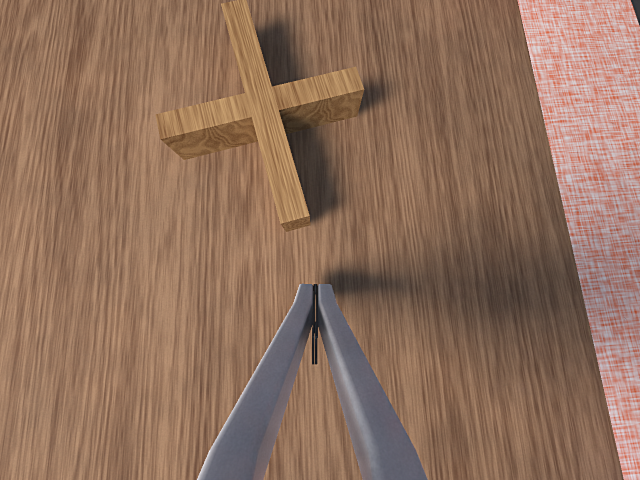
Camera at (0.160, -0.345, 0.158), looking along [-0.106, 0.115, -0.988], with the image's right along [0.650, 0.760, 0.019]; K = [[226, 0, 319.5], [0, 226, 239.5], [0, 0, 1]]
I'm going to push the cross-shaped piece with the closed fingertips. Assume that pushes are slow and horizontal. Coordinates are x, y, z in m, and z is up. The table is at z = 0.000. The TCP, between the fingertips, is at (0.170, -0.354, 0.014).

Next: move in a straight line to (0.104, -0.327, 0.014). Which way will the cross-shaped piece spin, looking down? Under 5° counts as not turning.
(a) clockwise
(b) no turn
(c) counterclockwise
b

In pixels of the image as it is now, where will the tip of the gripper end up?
(281, 192)
